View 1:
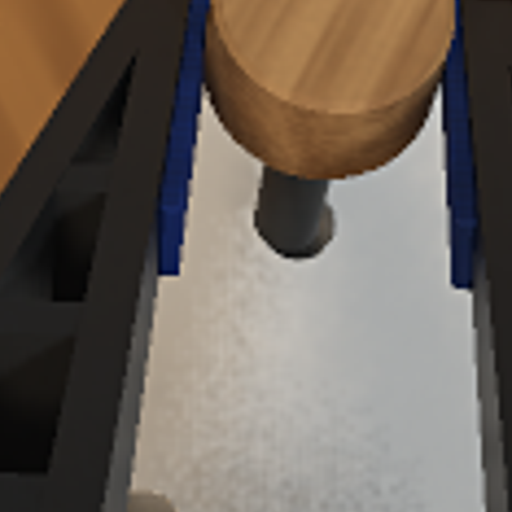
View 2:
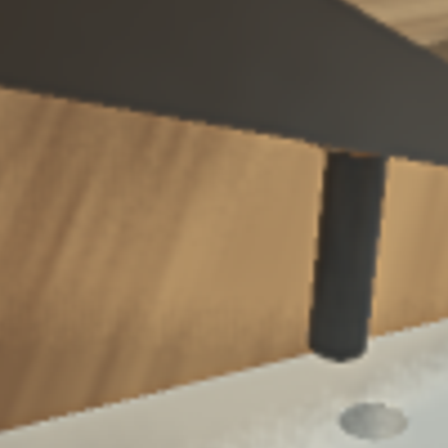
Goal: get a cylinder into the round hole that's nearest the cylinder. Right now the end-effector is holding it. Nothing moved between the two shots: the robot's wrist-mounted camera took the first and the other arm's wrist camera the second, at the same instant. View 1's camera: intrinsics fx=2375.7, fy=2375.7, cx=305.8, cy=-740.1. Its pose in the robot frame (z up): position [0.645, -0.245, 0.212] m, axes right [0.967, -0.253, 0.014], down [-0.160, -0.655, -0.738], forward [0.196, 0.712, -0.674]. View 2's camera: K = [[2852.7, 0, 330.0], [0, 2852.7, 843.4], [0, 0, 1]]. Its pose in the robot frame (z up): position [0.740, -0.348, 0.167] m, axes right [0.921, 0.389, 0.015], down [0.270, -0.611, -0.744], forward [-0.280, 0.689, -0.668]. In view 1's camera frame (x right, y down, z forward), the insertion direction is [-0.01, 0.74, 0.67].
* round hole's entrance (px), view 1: (297, 222)
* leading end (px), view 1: (286, 219)
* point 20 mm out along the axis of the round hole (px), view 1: (300, 90)
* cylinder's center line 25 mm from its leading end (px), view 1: (324, 43)
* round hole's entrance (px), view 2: (373, 420)
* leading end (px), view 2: (337, 344)
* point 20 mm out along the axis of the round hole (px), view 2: (379, 202)
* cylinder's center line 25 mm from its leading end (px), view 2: (366, 62)
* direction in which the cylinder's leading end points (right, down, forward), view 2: [-0.09, 0.70, 0.71]
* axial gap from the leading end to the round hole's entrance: 9 mm
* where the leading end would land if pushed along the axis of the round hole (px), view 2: (335, 437)
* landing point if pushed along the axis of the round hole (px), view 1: (285, 274)
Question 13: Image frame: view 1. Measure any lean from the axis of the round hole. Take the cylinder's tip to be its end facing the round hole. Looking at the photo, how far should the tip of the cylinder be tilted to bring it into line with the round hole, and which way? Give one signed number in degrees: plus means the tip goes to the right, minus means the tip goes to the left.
5°
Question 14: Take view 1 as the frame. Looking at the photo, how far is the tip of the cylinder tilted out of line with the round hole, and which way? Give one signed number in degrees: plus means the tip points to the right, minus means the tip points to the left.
-5°
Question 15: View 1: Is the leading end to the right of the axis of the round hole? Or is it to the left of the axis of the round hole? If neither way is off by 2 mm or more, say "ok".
ok
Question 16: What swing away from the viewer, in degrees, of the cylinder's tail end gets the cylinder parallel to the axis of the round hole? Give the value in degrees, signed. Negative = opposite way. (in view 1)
0
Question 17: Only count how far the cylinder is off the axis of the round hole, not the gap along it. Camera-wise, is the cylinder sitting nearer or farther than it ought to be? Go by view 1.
nearer
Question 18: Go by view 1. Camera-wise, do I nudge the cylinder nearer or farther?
farther
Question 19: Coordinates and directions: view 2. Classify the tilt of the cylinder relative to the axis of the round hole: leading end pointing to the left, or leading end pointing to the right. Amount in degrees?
left, 4°
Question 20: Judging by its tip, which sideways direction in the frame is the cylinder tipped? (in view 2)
Left
